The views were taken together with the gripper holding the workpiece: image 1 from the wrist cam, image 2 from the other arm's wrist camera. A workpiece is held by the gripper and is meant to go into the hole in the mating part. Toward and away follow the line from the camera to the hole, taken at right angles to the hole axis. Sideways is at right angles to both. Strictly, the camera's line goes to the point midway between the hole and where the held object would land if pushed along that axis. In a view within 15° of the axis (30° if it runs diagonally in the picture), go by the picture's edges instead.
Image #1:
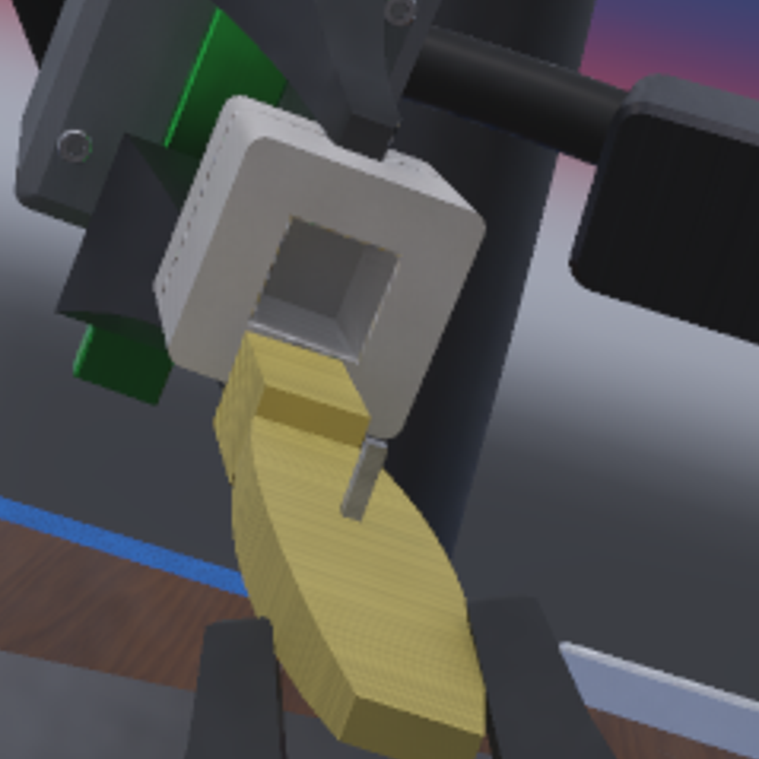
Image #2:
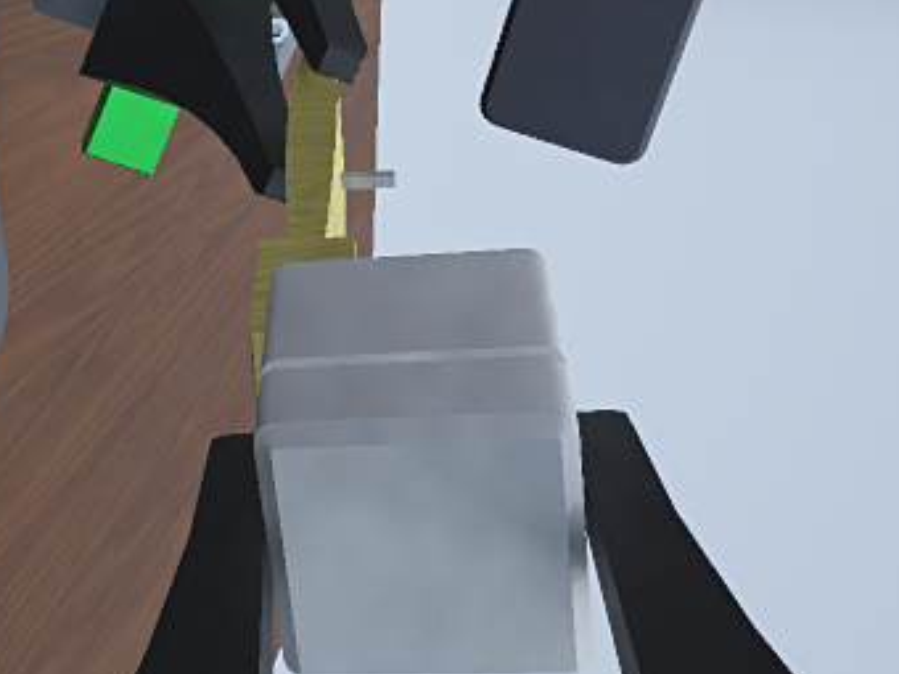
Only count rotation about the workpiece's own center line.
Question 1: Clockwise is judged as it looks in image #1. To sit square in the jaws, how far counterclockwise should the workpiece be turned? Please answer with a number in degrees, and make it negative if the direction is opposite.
26
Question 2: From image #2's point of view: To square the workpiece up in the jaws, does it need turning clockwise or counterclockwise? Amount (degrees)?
Clockwise, 26°
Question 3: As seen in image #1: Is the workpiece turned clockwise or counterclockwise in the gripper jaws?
Clockwise
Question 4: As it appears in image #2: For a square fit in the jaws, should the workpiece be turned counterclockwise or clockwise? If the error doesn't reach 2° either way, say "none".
Clockwise
